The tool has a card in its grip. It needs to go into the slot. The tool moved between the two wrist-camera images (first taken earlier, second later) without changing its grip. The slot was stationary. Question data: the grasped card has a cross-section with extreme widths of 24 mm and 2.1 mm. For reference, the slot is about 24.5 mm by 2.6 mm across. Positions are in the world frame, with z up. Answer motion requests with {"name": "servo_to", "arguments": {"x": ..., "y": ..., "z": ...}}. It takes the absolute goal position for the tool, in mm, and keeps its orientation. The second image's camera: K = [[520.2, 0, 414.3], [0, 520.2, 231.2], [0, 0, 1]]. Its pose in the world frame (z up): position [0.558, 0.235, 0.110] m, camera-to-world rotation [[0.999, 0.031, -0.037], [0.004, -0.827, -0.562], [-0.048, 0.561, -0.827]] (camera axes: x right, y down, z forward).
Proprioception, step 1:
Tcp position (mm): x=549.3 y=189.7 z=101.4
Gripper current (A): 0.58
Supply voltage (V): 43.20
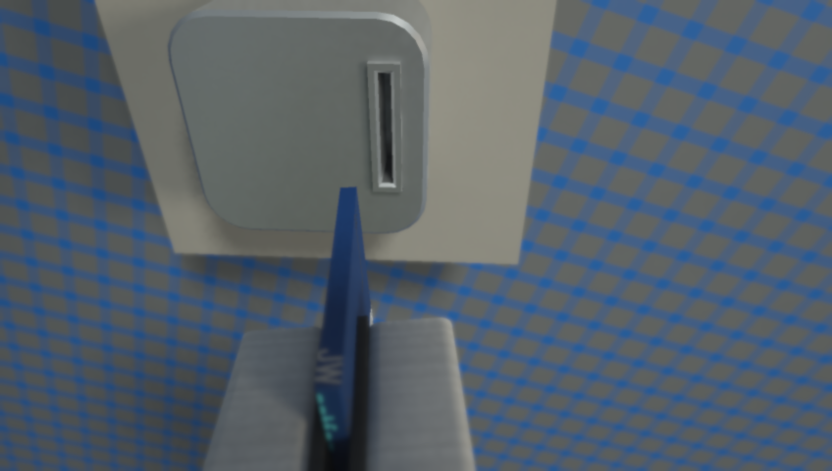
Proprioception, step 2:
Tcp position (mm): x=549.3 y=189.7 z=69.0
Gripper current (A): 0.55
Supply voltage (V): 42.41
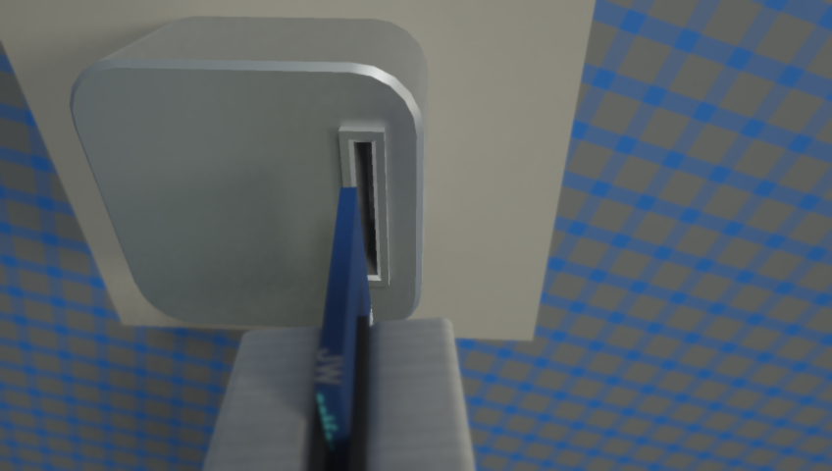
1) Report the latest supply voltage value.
42.41 V
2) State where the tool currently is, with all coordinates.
x=549.3 y=189.7 z=69.0
